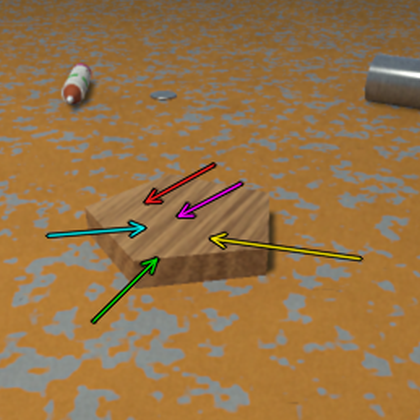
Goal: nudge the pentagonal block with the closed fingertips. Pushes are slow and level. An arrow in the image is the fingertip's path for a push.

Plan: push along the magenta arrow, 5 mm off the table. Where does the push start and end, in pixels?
From (241, 183) to (179, 216)

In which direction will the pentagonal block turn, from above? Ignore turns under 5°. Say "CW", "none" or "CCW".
CCW
